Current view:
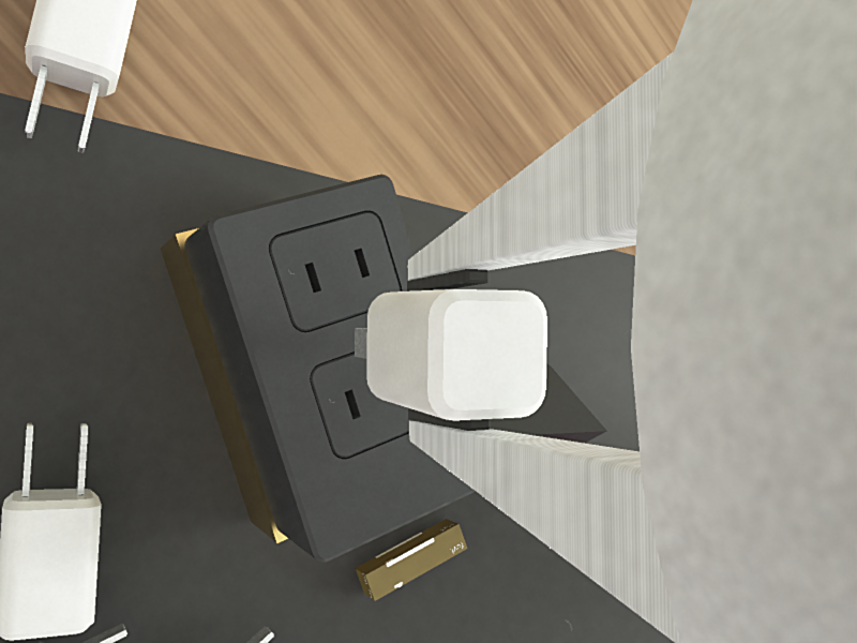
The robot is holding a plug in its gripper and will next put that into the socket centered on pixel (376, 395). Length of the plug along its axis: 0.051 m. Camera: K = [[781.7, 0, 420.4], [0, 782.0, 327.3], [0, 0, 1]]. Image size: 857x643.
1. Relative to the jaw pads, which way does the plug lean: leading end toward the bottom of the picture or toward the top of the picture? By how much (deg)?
3° up

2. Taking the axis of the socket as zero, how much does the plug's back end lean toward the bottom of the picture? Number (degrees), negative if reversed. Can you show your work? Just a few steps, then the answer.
Leading end at x=384, y=342
50 mm back along its center line: x=491, y=354
If it were straight, that would be at x=501, y=338
The difference has a component of 17.3 px toward the bottom of the picture
At about 5.99 px/mm, that's 17.3 / 5.99 = 2.9 mm
Its back end leans asin(2.9 / 50) = 3° that way, so its leading end points toward the top of the picture
=> 3

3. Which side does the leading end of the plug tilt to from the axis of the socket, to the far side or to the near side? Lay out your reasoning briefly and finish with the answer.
Leading end at x=384, y=342
50 mm back along its center line: x=491, y=354
If it were straight, that would be at x=501, y=338
The difference has a component of 9.3 px to the near side
At about 5.15 px/mm, that's 9.3 / 5.15 = 1.8 mm
Its back end leans asin(1.8 / 50) = 2° that way, so its leading end points to the far side
=> far side

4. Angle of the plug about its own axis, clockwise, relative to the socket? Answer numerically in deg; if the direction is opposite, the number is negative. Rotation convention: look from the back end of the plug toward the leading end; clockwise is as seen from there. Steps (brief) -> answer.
Across its leading end, its midline runs from x=384, y=356 to x=384, y=328
Matched to the socket, that would run from x=388, y=355 to x=380, y=328
So it's rolled about 18° clockwise
=> 18

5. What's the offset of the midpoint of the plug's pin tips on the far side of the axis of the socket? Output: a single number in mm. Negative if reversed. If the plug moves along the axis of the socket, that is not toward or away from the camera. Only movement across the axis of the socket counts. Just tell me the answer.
-3.2

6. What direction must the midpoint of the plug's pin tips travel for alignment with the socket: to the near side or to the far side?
far side

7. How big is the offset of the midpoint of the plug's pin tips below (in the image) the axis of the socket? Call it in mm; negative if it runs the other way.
-12.4

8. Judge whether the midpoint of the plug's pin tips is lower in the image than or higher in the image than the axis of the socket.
higher

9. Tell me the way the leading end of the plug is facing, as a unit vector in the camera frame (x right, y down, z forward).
[-0.40, -0.03, 0.92]

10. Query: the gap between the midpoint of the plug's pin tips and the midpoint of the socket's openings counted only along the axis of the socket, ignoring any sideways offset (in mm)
10.6

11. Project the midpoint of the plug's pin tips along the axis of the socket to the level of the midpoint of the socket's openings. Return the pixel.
x=366, y=342
